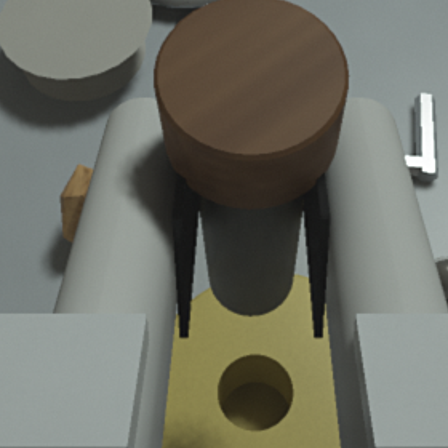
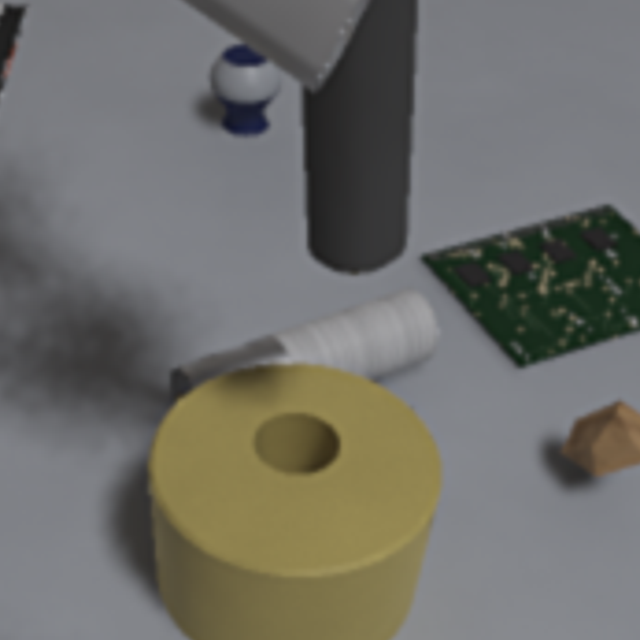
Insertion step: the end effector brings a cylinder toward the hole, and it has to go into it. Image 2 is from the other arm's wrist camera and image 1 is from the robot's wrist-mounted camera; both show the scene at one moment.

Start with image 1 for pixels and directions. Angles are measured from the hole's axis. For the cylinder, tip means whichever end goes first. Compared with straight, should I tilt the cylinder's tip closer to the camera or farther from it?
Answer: Closer to the camera.
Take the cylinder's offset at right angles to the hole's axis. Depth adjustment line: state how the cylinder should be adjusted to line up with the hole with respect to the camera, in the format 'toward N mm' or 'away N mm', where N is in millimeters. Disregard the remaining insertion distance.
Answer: toward 7.2 mm
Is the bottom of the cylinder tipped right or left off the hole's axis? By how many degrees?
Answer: 0°
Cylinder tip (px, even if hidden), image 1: (251, 277)
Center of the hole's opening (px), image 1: (255, 391)
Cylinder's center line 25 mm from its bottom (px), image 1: (251, 225)
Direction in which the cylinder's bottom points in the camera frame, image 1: [0.00, 0.51, 0.86]
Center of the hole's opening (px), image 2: (297, 443)
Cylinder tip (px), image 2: (357, 251)
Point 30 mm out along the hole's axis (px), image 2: (307, 313)
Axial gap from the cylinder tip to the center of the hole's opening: 43.6 mm
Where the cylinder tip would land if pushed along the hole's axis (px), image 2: (332, 451)
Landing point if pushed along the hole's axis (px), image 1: (252, 359)
